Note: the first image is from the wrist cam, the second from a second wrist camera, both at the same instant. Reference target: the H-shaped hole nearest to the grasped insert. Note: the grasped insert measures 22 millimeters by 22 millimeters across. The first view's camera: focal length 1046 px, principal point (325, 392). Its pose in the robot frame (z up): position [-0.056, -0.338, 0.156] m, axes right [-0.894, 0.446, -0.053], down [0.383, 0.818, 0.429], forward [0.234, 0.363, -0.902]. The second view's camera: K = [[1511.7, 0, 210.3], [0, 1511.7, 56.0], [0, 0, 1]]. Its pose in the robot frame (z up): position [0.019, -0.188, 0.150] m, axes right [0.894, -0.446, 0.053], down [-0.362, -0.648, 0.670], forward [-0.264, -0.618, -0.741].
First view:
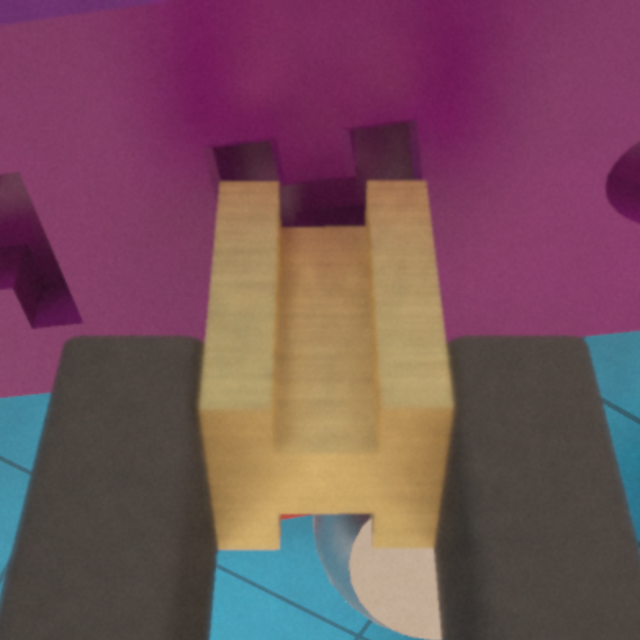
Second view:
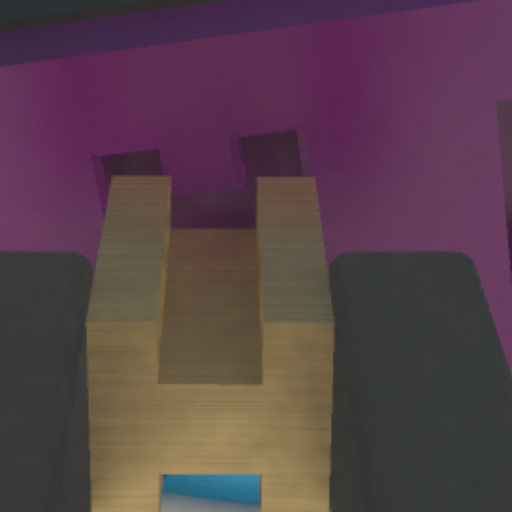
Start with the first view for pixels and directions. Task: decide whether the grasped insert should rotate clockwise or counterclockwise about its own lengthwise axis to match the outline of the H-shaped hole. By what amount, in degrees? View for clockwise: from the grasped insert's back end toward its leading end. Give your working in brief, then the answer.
Across its leading end, its midline runs from (227, 260) to (419, 258)
Matched to the H-shaped hole, that would run from (229, 270) to (418, 247)
So it's rolled about 8° clockwise
=> counterclockwise, 8 degrees
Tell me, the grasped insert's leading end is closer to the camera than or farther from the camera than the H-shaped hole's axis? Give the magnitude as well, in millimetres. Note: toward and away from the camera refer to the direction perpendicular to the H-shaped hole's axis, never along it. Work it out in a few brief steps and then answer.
The first view: leading end at (323, 259), H-shaped hole at (323, 220)
The second view: leading end at (213, 267), H-shaped hole at (212, 233)
Let g be the gap along the axis, d the offset away from the first view's camera, and s the offset to the right in the first view
s ≈ -0.1 mm
In the first view it looks 4.4 mm out along the axis: 0.6 g + 0.8 d = 4.4
In the second view it looks 3.7 mm out along the axis: 0.47 g - 0.88 d - 0.01 s = 3.7
Solving: g = 7.6 mm, d = -0.2 mm
=> closer, 0.2 mm
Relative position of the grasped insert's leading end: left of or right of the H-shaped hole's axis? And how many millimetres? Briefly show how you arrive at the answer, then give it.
Leading end at (323, 259), H-shaped hole at (323, 220)
Gap along the axis ≈ 7.6 mm
Pushed straight in, it lands at (323, 219)
Its miss has a component of 0.6 px left
Scale that way ≈ 8.33 px/mm
Offset = 0.6 / 8.33 = 0.1 mm
=> left, 0.1 mm
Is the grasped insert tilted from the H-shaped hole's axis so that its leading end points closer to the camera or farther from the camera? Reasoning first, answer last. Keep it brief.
Leading end at (323, 259)
30 mm back along its center line: (326, 466)
If it were straight, that would be at (322, 459)
The difference has a component of 7.4 px farther from the camera
At about 6.73 px/mm, that's 7.4 / 6.73 = 1.1 mm
Its back end leans asin(1.1 / 30) = 2° that way, so its leading end points closer to the camera
=> closer
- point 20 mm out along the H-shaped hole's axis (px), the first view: (323, 334)
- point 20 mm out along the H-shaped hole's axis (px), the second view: (212, 325)
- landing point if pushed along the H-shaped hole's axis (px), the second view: (213, 235)
